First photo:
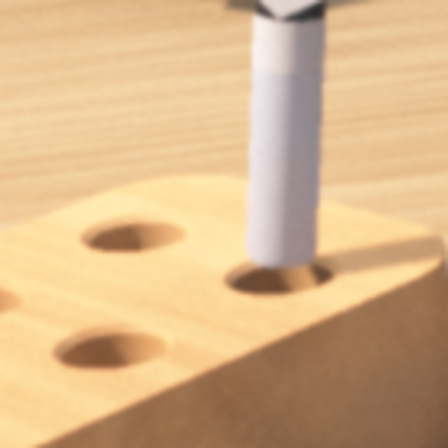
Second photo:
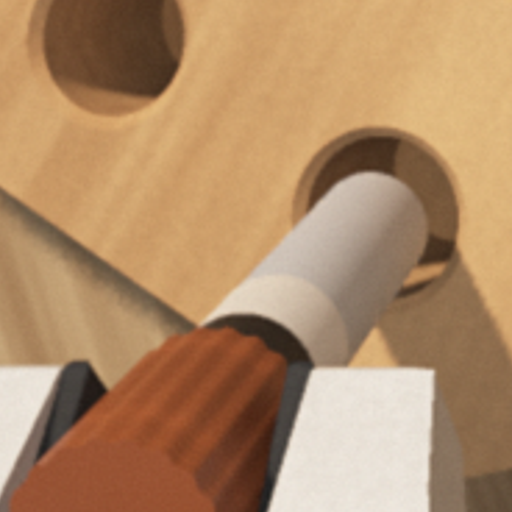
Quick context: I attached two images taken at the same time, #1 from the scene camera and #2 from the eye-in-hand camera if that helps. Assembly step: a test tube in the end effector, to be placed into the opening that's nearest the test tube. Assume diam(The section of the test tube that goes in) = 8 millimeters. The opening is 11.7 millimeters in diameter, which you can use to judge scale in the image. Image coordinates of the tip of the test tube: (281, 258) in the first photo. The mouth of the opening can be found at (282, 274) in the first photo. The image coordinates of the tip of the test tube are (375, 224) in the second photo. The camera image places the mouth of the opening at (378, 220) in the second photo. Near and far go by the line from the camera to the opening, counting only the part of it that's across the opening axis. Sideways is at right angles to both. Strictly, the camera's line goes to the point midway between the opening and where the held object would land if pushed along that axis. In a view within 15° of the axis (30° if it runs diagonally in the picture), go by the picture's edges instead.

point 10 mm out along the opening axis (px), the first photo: (274, 189)
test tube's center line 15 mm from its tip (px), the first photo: (286, 128)
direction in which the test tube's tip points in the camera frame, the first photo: [-0.04, 0.99, 0.11]
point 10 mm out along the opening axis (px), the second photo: (325, 251)
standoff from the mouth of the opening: 1.7 mm
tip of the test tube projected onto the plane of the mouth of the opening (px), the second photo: (383, 219)
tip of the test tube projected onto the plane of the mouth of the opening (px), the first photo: (283, 272)
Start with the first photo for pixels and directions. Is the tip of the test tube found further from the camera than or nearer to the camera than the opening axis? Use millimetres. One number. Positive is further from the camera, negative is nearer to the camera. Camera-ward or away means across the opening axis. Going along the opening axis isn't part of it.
0.4
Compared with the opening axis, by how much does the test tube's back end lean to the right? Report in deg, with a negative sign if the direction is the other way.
7.1
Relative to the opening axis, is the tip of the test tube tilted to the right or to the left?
left
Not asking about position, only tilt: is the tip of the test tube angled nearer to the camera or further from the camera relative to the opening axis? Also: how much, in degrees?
3.8° nearer
